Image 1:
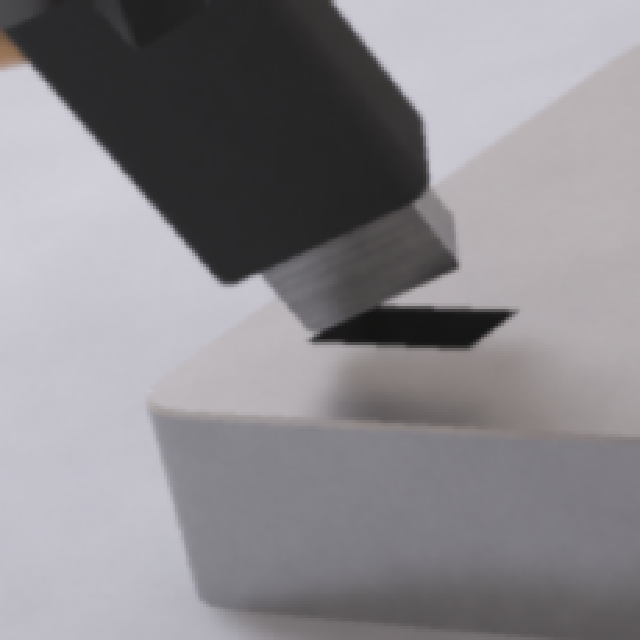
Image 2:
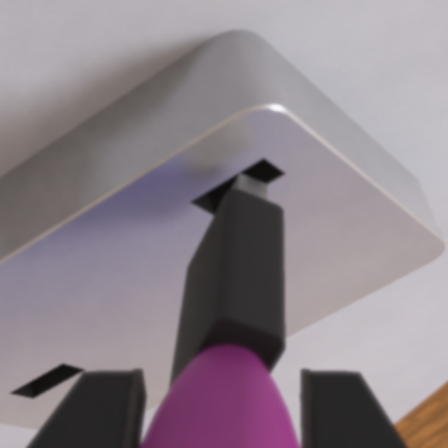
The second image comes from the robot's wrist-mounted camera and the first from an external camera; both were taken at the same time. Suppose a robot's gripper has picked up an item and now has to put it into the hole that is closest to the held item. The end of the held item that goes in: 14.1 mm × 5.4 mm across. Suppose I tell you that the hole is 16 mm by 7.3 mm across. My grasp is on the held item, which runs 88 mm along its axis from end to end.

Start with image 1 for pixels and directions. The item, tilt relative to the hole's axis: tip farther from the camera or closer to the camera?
Farther
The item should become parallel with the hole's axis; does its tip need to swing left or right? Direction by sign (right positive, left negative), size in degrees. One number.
-20
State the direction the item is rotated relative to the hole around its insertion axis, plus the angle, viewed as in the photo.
counterclockwise, 29°
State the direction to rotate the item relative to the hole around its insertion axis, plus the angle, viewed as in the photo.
clockwise, 29°
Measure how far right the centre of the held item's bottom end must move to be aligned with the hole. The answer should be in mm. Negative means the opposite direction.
+1
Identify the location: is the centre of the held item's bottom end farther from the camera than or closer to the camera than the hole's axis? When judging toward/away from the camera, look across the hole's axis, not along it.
Closer
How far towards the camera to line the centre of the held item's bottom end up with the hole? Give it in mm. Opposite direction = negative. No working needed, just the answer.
-2
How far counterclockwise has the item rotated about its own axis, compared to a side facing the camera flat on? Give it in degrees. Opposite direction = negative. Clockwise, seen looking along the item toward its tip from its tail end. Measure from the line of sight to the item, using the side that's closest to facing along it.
-23
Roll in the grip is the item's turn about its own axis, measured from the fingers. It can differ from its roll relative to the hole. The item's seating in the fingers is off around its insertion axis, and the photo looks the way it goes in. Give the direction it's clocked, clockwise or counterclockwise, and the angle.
clockwise, 25°
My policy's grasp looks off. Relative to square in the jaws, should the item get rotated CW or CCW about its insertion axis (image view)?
CCW
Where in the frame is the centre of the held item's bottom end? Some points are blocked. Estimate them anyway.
x=384, y=278
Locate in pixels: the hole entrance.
x=412, y=326
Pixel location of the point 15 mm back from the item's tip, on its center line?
x=292, y=166
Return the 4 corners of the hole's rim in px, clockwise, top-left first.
x=309, y=341, x=359, y=305, x=516, y=311, x=467, y=348
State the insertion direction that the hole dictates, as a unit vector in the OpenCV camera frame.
[0.22, 0.88, 0.41]
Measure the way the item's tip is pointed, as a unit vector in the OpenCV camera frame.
[0.50, 0.53, 0.68]
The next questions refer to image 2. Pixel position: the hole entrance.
x=238, y=187
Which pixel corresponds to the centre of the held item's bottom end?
x=237, y=208
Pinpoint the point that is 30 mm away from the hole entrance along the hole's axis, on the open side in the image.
x=282, y=336
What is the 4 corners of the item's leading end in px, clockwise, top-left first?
x=239, y=173, x=266, y=184, x=235, y=241, x=209, y=231
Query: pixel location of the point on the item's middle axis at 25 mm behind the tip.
x=230, y=295
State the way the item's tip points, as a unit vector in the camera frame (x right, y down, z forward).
[0.00, -0.47, 0.89]
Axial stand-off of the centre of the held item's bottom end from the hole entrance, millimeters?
5 mm
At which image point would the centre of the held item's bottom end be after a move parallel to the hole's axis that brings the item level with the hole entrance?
x=230, y=184
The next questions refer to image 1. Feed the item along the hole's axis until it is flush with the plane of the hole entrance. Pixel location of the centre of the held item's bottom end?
x=398, y=338
